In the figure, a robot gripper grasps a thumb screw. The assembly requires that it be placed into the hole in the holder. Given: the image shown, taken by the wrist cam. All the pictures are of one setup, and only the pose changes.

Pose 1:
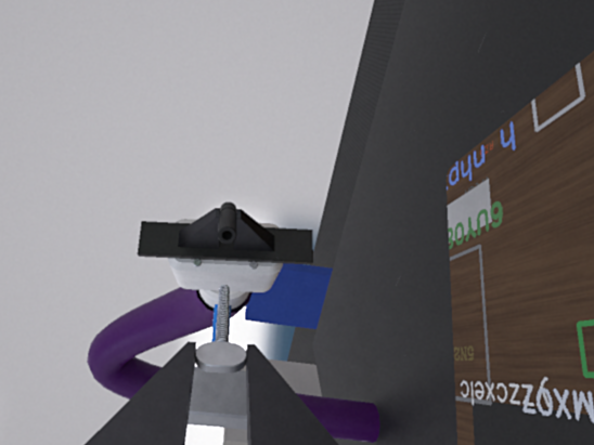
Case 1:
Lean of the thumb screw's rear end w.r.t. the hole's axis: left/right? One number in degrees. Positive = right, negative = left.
0.0
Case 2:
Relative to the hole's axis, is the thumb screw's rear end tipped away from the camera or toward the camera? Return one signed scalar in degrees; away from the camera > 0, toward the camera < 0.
0.0
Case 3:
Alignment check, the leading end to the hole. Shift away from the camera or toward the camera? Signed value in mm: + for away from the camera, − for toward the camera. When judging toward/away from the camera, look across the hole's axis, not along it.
0
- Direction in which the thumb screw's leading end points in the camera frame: [-0.02, -0.40, 0.91]

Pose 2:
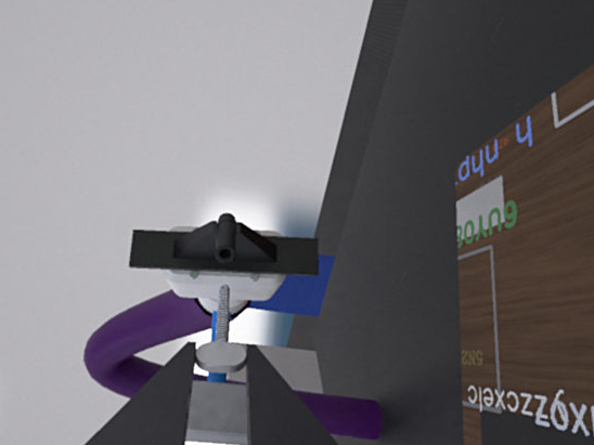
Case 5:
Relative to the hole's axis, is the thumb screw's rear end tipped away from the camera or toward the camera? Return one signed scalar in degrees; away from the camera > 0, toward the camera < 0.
-2.1
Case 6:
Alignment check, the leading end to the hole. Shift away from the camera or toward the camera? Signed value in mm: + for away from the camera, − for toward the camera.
0
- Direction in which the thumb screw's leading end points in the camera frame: [-0.02, -0.40, 0.91]

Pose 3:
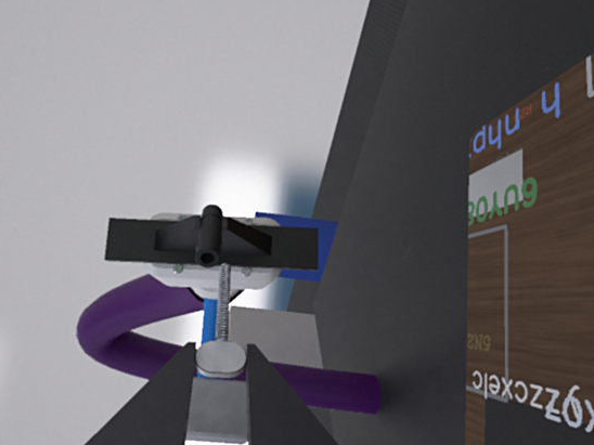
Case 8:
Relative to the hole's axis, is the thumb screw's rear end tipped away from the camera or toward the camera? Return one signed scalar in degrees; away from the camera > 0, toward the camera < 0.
10.1
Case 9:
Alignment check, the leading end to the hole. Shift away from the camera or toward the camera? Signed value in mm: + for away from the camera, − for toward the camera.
-2
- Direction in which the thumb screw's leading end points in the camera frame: [0.00, -0.66, 0.75]

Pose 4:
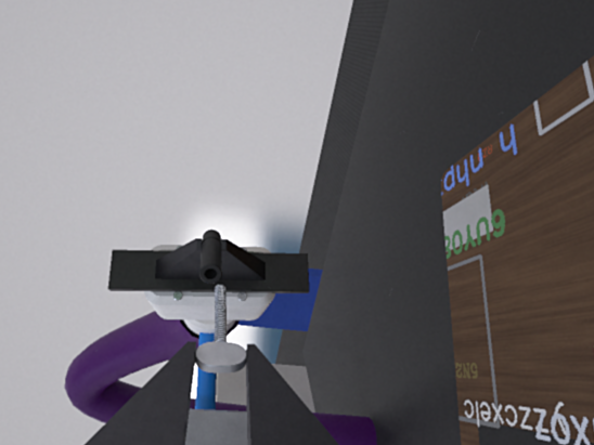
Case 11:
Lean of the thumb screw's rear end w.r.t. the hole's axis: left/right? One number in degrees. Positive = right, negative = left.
0.0
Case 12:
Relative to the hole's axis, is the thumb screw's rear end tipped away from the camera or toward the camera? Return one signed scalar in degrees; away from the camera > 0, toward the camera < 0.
0.0
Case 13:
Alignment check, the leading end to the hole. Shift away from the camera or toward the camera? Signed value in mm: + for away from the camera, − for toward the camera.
0
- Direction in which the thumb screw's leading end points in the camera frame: [-0.06, -0.40, 0.91]

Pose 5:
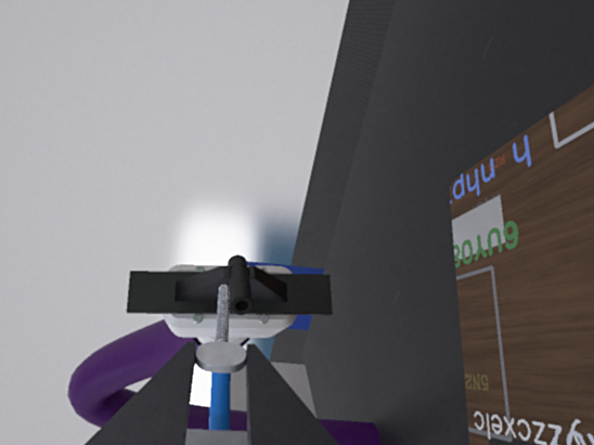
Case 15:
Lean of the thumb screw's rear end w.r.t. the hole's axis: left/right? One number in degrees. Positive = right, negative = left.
-3.0
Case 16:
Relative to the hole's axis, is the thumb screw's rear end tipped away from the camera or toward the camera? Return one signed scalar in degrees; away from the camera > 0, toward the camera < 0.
-0.8
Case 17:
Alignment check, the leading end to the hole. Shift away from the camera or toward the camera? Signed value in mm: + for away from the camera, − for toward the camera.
8
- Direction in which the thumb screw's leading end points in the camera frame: [-0.02, -0.40, 0.91]

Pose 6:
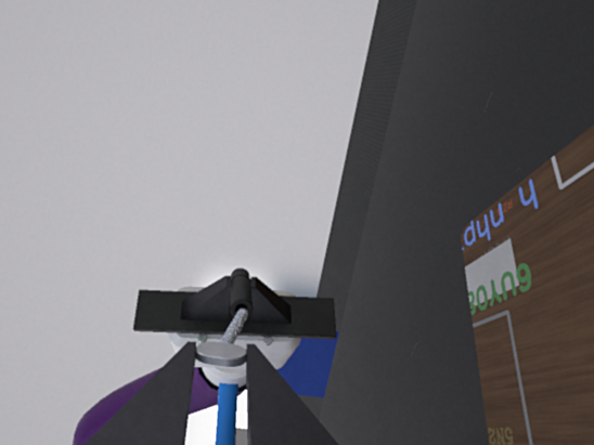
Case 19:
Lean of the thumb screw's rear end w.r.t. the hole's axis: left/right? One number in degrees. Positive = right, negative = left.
-10.8
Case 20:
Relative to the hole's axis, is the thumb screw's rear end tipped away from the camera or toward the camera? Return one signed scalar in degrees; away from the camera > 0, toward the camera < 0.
-9.5
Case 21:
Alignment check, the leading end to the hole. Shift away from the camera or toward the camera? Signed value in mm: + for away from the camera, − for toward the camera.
2
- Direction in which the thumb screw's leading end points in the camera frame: [0.17, -0.11, 0.98]
